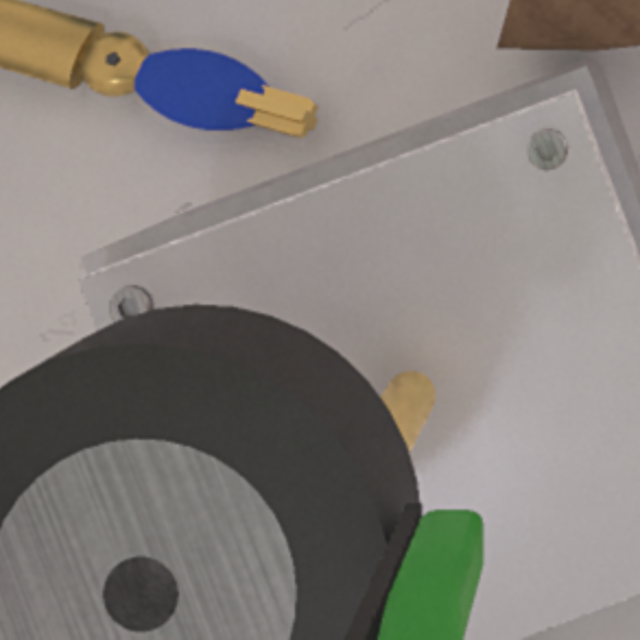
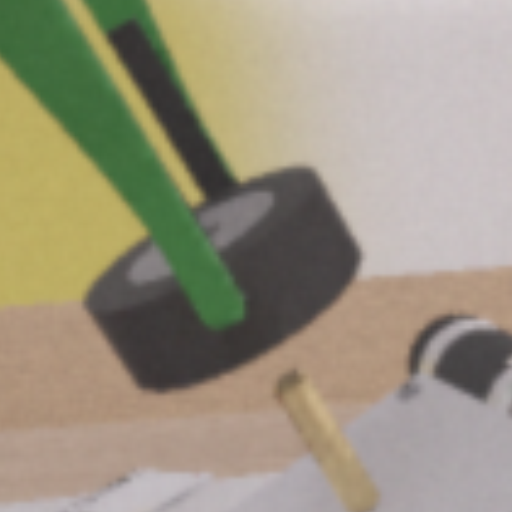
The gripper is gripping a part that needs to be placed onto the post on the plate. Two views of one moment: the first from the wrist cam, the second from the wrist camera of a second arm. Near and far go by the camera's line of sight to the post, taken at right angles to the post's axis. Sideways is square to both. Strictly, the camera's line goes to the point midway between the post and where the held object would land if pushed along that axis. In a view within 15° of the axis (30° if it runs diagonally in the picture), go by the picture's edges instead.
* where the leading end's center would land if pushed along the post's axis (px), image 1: [226, 494]
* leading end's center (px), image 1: [204, 521]

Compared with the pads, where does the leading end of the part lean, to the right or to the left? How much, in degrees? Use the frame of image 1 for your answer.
0°
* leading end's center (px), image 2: [251, 316]
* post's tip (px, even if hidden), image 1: [367, 468]

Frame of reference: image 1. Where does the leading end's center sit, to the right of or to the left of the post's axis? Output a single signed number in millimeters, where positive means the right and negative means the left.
-14.8
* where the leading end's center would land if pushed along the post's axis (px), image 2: [272, 351]
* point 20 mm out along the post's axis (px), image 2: [224, 276]
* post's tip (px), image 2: [286, 377]
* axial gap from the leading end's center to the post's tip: 7.2 mm

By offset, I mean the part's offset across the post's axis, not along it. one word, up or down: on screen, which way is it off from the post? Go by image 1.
down

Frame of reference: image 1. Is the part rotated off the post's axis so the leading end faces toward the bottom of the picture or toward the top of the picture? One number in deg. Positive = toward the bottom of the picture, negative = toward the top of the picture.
0
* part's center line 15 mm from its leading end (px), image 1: [147, 586]

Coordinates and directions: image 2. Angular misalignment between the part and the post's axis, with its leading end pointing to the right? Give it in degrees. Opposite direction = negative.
0

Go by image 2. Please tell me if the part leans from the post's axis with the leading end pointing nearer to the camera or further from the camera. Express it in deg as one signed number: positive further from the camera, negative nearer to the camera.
0
